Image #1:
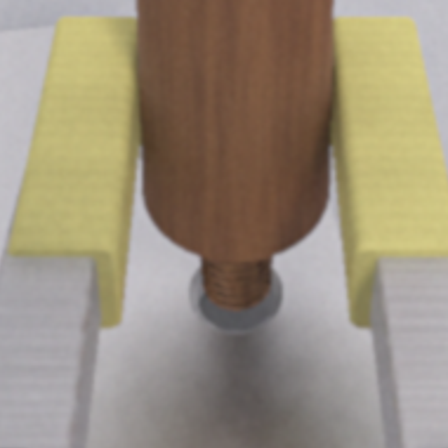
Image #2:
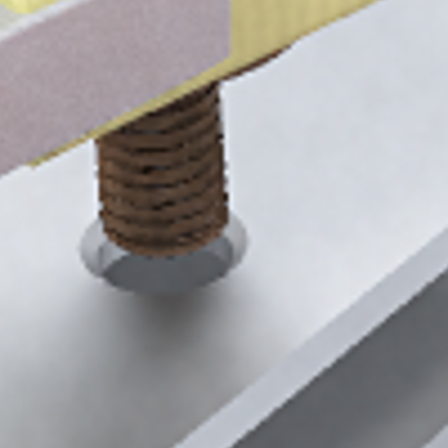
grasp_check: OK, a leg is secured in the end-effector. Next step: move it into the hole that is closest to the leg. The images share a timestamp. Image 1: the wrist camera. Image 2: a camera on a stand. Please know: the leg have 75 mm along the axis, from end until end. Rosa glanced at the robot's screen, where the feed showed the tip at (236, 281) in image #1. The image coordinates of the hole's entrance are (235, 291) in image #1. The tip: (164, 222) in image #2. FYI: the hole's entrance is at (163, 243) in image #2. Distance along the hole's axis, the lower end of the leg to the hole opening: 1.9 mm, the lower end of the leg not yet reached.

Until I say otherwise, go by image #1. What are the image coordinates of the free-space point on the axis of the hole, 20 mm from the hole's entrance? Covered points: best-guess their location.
(235, 189)
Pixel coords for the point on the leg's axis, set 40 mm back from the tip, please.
(235, 59)
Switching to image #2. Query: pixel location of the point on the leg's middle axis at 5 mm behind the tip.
(161, 168)
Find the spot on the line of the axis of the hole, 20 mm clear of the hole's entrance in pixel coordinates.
(148, 19)
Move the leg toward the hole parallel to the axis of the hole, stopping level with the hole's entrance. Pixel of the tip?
(166, 243)
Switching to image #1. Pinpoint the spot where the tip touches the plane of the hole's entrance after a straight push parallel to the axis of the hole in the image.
(236, 290)
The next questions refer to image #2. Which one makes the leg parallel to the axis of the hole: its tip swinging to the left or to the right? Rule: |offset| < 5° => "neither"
neither
